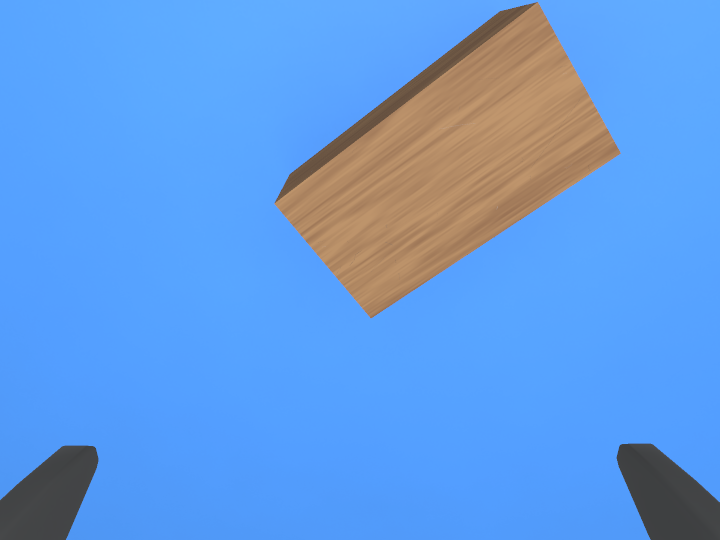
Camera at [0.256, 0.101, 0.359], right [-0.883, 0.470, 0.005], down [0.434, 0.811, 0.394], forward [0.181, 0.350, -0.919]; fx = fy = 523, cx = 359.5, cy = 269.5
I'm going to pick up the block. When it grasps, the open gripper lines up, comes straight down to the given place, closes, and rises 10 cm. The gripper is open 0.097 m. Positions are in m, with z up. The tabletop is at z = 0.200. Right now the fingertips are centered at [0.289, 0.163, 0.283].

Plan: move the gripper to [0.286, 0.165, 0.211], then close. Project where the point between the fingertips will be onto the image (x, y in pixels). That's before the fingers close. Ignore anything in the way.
[370, 288]

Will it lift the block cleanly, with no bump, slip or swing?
No.

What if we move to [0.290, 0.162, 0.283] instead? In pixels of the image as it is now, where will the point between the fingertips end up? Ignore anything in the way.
[351, 451]
